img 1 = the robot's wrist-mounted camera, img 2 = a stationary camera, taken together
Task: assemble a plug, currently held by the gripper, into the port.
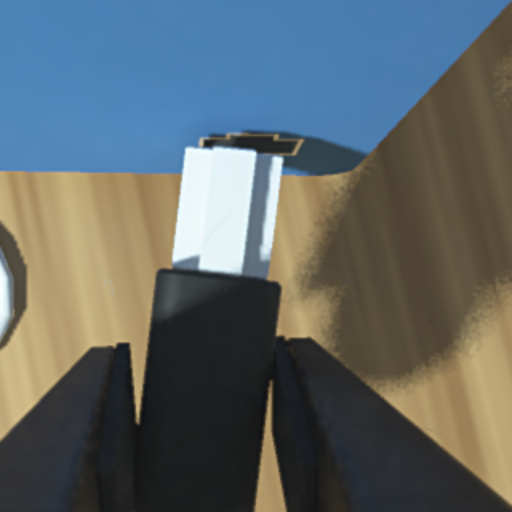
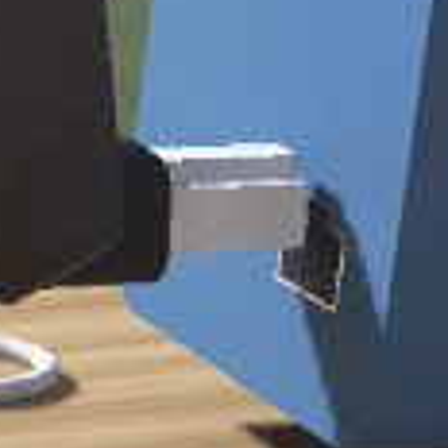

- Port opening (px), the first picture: (249, 146)
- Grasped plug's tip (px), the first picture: (233, 154)
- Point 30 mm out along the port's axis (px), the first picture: (245, 377)
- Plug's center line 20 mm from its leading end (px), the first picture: (214, 314)
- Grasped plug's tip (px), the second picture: (286, 202)
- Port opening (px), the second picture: (310, 257)
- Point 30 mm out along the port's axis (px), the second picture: (40, 254)
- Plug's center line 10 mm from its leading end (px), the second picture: (193, 206)
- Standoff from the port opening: 2 mm
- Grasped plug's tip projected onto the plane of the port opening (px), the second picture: (307, 202)
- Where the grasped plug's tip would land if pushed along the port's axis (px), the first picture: (233, 135)
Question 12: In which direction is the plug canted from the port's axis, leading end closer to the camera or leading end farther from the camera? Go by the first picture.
Closer
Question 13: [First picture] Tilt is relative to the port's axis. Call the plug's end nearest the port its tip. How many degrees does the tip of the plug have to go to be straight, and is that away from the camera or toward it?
5°, away from the camera
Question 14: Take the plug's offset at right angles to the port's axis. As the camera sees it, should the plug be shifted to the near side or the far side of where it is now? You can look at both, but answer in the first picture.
the far side
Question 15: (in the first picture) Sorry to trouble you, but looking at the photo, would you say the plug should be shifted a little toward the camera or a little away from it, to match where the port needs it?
away
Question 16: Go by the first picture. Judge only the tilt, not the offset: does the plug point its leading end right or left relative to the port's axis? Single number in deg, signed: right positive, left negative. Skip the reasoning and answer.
6
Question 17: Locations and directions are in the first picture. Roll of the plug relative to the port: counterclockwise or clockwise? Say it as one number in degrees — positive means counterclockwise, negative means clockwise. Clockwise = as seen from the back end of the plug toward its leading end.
1
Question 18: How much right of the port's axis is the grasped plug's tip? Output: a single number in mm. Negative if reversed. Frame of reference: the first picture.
-2
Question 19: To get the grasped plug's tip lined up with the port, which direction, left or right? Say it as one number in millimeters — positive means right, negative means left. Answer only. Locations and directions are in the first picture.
2
